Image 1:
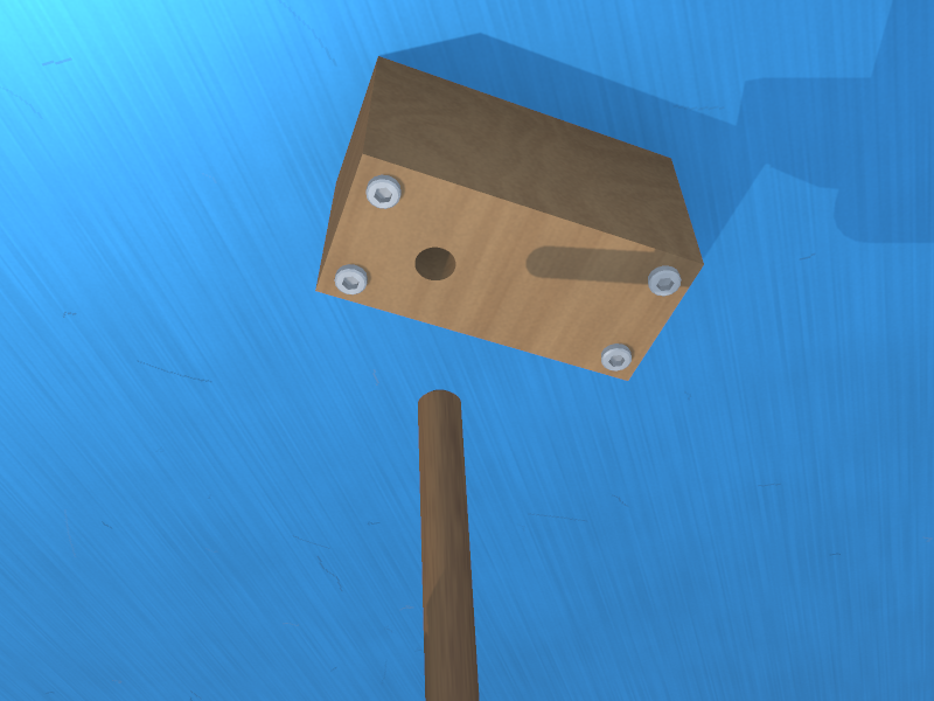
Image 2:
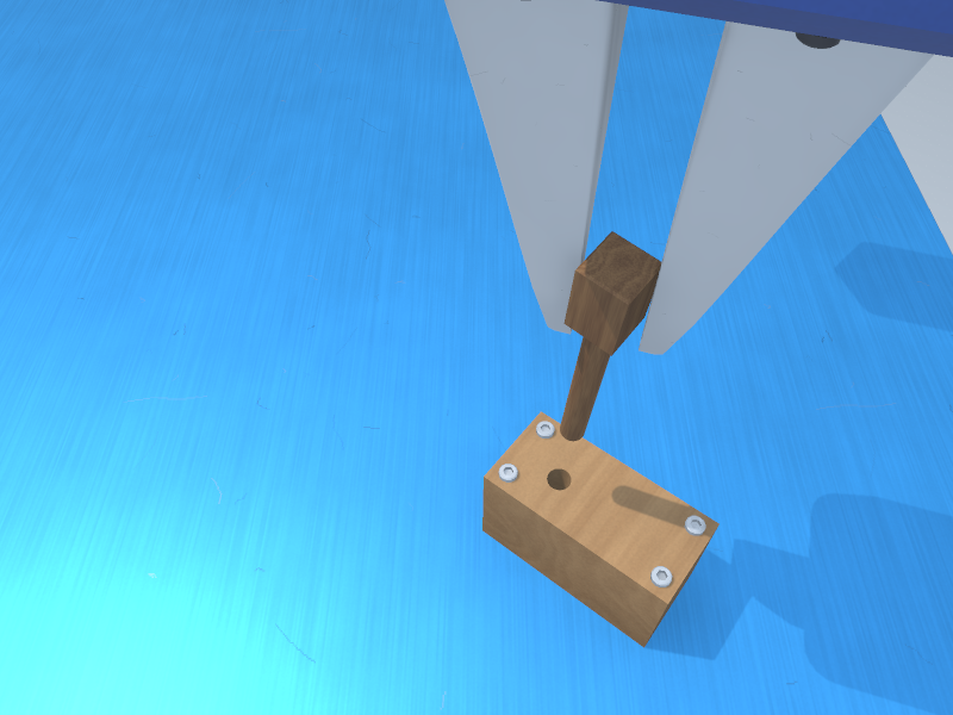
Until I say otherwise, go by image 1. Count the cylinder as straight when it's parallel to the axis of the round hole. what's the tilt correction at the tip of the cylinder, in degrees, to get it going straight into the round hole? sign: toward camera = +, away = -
-8.2°
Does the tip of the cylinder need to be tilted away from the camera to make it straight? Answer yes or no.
yes
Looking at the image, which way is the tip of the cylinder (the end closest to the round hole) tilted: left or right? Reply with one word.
left
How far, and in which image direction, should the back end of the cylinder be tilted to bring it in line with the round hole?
3.4° to the left
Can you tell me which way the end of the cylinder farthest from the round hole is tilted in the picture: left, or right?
Right
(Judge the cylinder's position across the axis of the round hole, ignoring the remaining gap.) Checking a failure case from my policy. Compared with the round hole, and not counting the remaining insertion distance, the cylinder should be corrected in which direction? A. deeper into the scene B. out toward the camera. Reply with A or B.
B
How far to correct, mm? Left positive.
1.5 mm
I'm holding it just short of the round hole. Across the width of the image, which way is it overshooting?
To the right.
